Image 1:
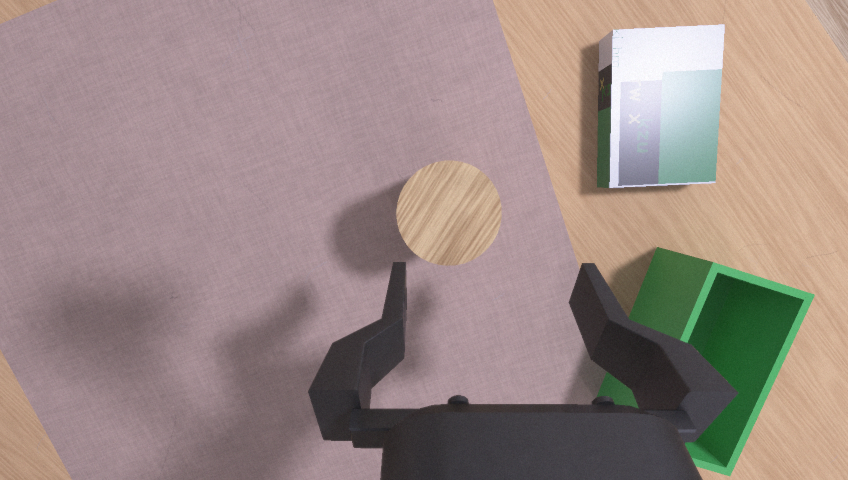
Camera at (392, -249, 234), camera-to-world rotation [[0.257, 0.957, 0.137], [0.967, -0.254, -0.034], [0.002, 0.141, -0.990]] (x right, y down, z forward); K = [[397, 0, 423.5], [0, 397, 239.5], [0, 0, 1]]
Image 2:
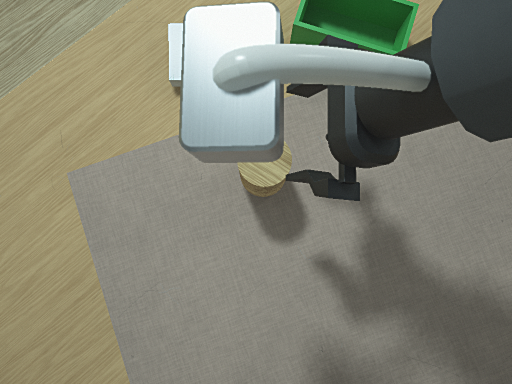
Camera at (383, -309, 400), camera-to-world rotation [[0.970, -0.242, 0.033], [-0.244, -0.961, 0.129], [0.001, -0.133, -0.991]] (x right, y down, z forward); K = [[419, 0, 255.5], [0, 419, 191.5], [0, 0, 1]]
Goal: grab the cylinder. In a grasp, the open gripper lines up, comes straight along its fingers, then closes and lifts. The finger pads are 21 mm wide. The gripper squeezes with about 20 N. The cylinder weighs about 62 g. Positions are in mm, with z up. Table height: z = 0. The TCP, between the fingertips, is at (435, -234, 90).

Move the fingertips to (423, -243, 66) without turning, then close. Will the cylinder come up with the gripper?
No.

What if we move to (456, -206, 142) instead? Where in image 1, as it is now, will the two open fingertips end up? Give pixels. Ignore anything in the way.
(529, 387) and (782, 389)

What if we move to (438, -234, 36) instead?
(412, 262) and (535, 263)

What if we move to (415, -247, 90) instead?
(359, 242) and (530, 243)

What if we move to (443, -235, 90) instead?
(409, 303) and (576, 304)

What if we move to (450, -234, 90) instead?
(417, 320) and (583, 321)

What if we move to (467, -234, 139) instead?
(430, 443) and (669, 444)

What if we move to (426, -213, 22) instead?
(446, 227) and (563, 228)

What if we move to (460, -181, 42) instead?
(526, 281) and (653, 281)
